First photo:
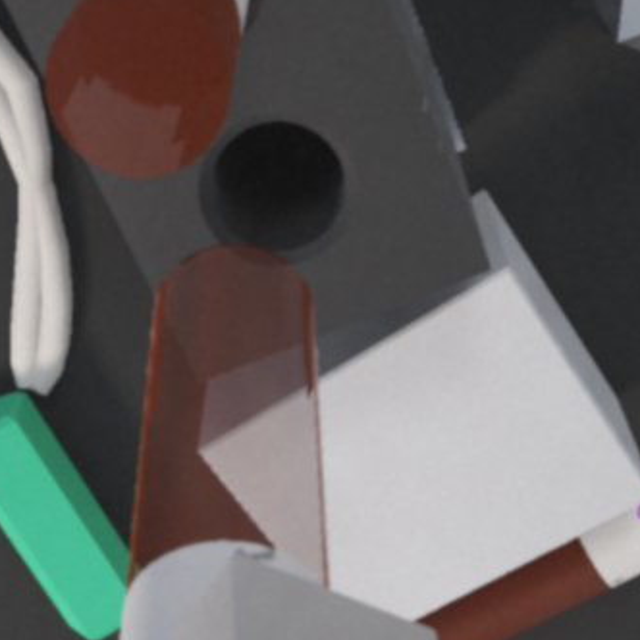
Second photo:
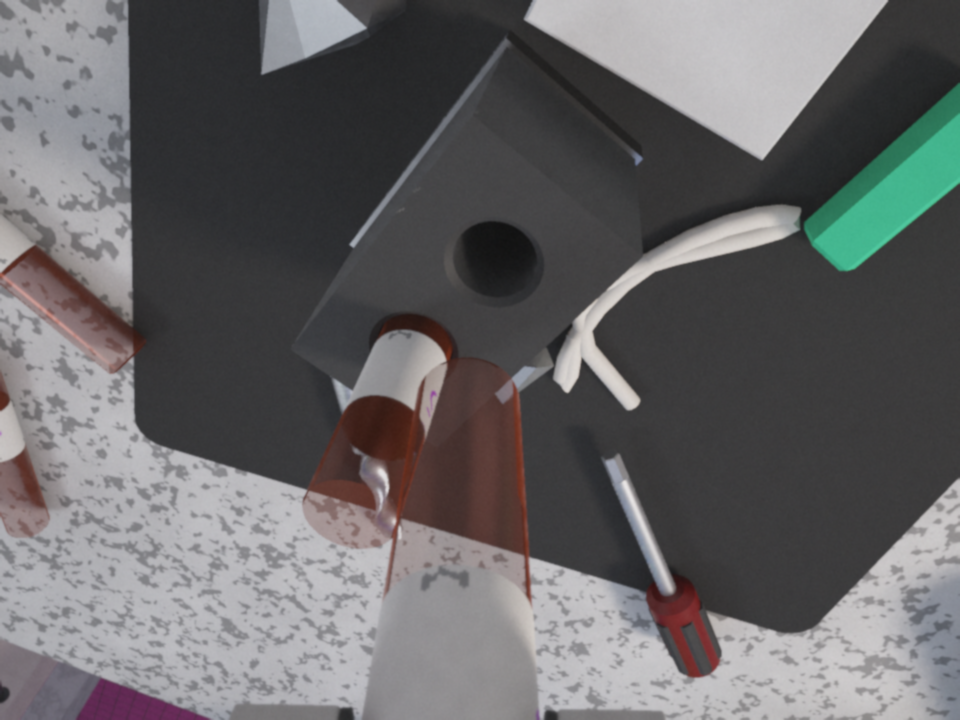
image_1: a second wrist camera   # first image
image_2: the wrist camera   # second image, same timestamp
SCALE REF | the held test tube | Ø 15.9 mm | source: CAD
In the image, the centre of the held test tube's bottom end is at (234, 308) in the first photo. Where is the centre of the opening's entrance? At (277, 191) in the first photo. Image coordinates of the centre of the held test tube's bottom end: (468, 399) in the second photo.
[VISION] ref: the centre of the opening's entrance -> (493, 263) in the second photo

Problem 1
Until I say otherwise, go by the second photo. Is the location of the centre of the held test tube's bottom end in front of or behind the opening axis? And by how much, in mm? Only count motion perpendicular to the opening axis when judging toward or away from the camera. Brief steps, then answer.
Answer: The second photo: tip at (468, 399), opening at (493, 263)
The first photo: tip at (234, 308), opening at (277, 191)
Let g be the gap along the axis, d the offset away from the second photo's camera, and s the offset to the right in the second photo
s ≈ 1.7 mm
In the second photo it looks 21.1 mm out along the axis: 0.48 g + 0.88 d - 0.01 s = 21.1
In the first photo it looks 11.7 mm out along the axis: 0.33 g - 0.58 d + 0.74 s = 11.7
Solving: g = 37.7 mm, d = 3.4 mm
So: Behind, 3.4 mm
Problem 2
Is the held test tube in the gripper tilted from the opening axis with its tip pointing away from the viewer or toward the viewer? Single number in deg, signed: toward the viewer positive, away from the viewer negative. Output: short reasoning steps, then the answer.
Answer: If it were straight, the held test tube would be seen about 39° from end-on
It's seen about 32° from end-on
Its tail end leans 39 - 32 = 7° toward the viewer, so its tip points away from the viewer
So: -7
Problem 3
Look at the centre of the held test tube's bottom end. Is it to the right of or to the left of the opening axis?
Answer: Right
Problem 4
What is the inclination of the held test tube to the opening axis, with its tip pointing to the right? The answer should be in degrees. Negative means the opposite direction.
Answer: -6
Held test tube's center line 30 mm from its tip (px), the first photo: (230, 504)
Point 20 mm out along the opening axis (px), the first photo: (274, 251)
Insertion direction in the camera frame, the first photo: [0.05, -0.51, 0.86]
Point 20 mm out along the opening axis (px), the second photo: (478, 317)
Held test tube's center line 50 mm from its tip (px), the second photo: (453, 676)
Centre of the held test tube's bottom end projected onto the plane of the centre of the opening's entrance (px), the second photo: (498, 280)
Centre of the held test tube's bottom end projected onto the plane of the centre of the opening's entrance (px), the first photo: (248, 184)
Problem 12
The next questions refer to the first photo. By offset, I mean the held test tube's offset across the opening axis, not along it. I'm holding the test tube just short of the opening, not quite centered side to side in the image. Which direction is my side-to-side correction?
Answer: Rightward.
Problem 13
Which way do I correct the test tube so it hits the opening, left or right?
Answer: right
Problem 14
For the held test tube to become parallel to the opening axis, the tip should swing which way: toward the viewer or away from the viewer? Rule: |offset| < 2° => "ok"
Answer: Away
